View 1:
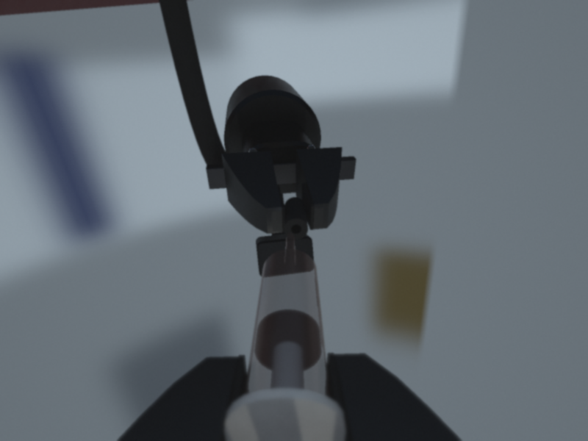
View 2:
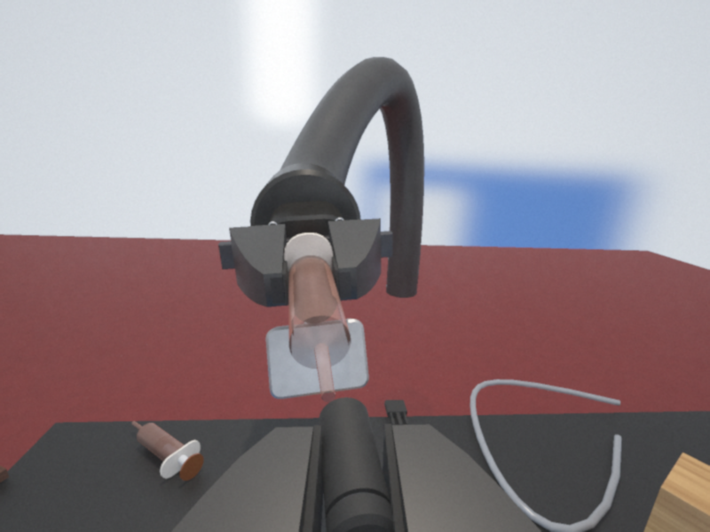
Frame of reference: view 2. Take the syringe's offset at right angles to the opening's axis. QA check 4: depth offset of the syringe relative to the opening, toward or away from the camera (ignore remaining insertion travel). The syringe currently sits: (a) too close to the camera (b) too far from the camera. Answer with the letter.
b
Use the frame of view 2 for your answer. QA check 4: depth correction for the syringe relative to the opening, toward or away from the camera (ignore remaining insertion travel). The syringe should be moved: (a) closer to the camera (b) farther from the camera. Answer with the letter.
a
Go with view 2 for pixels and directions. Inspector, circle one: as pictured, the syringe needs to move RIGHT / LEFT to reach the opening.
Right
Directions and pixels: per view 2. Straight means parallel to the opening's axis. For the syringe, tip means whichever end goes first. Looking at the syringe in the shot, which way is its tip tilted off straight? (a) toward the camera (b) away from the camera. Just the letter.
b
